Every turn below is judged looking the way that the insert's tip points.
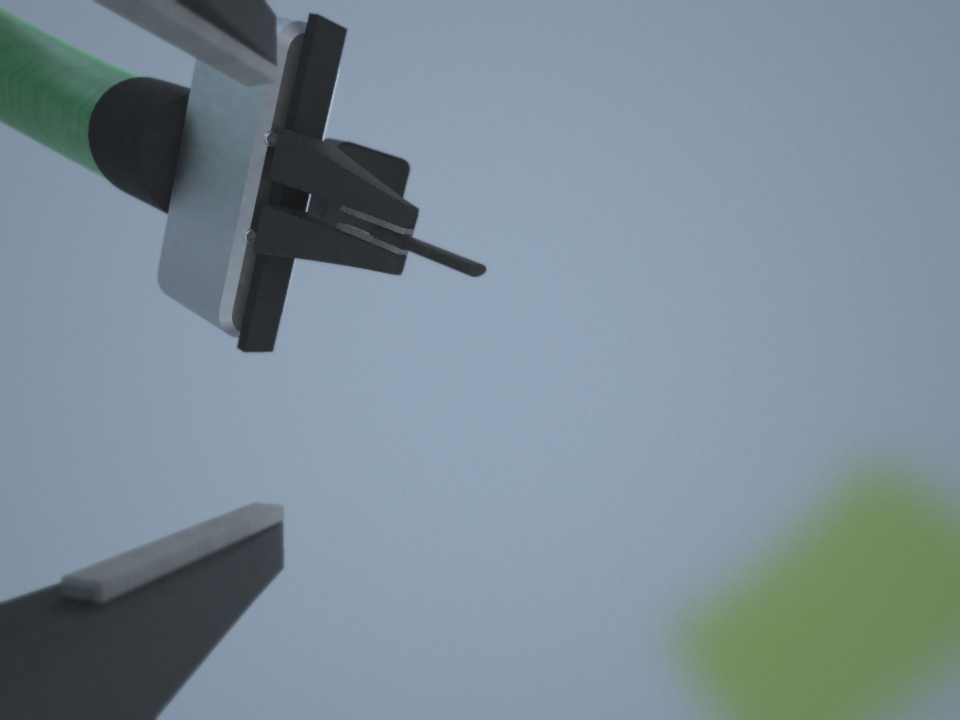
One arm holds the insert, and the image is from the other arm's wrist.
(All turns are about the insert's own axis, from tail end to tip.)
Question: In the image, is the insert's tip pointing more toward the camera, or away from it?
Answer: toward
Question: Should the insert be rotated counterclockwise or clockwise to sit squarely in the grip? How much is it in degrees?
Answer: counterclockwise, 8 degrees
